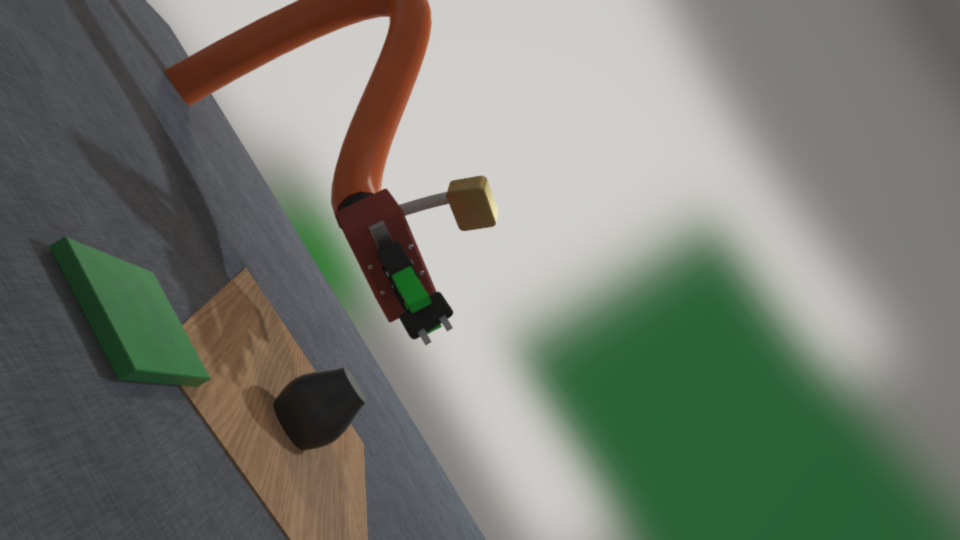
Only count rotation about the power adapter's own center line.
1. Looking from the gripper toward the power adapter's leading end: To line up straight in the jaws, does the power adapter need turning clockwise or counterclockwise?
Counterclockwise
